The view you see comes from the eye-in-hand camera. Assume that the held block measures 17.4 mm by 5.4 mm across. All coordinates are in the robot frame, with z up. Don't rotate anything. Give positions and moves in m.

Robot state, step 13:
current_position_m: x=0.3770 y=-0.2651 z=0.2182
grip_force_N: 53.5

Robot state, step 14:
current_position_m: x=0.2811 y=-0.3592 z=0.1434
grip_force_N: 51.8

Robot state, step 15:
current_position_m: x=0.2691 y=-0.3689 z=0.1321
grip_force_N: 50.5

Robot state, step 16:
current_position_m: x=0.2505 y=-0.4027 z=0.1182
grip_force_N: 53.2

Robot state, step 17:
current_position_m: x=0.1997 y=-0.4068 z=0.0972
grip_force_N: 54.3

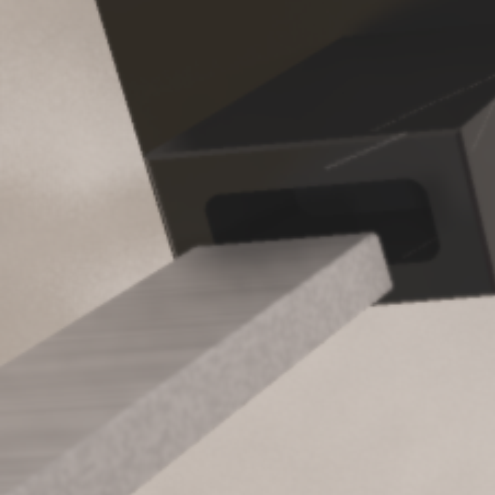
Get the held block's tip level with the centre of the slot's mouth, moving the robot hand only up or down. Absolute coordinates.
x=0.1997 y=-0.4068 z=0.0914

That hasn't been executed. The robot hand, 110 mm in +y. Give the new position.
x=0.1997 y=-0.2968 z=0.0972

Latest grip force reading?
54.3 N

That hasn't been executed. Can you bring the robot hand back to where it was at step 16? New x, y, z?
x=0.2505 y=-0.4027 z=0.1182
